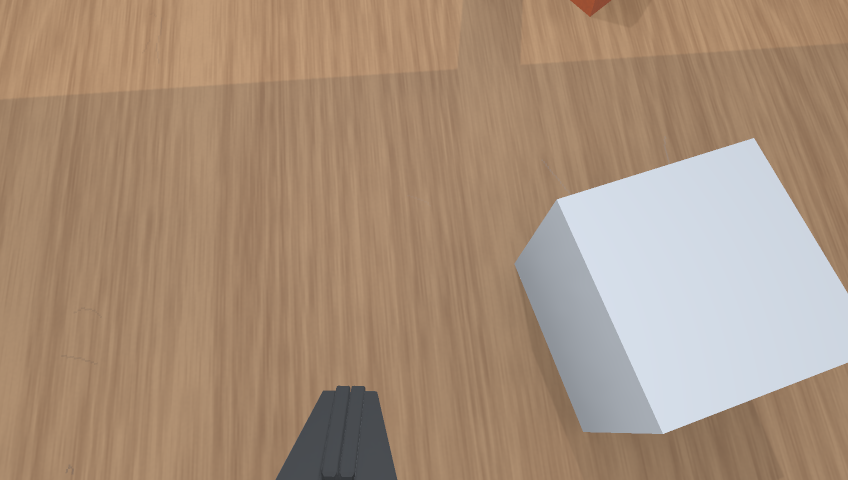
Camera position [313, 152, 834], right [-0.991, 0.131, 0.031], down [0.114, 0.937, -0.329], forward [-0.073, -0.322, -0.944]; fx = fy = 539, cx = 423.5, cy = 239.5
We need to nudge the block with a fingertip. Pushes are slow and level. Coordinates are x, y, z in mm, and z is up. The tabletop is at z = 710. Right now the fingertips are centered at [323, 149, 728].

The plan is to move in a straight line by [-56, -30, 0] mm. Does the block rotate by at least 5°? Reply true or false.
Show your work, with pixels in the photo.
The push goes from [352, 416] to [605, 233].
In the photo, it goes mostly right.
The center of mass is at [661, 297].
The push's line passes above the center of mass.
Pushing right, above the center of mass, turns it clockwise.
Answer: true
